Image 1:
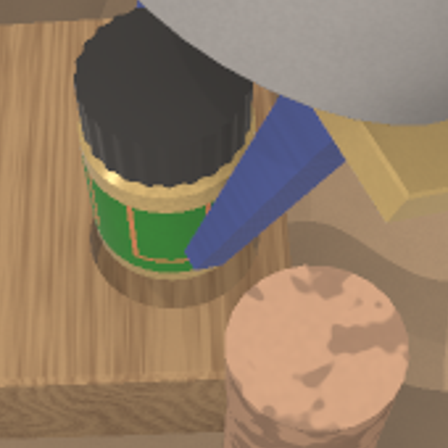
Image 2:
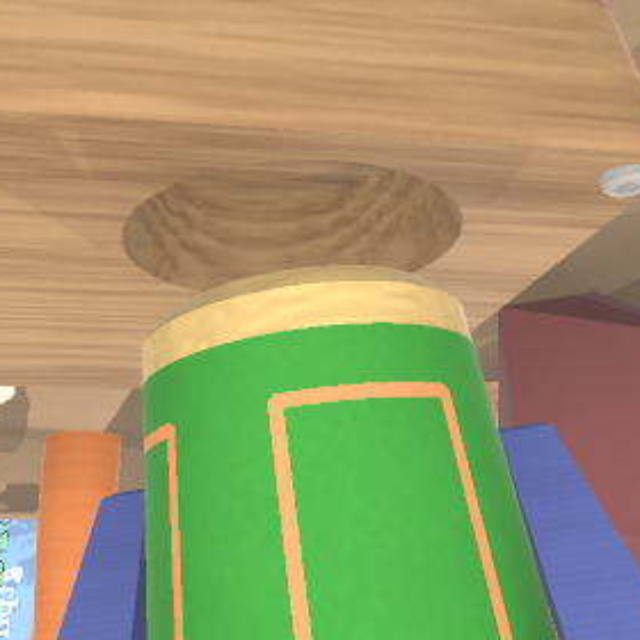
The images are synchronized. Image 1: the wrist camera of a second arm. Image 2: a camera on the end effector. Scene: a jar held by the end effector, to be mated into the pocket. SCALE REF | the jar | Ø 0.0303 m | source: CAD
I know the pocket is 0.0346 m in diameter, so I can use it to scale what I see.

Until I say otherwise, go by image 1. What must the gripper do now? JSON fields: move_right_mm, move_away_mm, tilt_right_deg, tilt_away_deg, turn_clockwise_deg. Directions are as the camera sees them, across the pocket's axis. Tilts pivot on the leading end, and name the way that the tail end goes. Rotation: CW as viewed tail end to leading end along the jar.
{"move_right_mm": 0.1, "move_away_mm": 0.3, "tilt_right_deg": 0, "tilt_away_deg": 4, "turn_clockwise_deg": 0}
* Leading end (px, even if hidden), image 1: [172, 215]
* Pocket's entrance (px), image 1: [174, 233]
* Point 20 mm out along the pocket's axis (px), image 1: [170, 176]
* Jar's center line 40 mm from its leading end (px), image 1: [164, 96]
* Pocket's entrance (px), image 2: [290, 240]
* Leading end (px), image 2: [299, 316]
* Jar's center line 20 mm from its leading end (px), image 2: [338, 582]
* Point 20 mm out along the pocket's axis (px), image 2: [308, 472]
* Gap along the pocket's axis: 7 mm
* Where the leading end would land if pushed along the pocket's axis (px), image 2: [293, 241]
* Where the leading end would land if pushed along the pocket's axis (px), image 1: [173, 235]
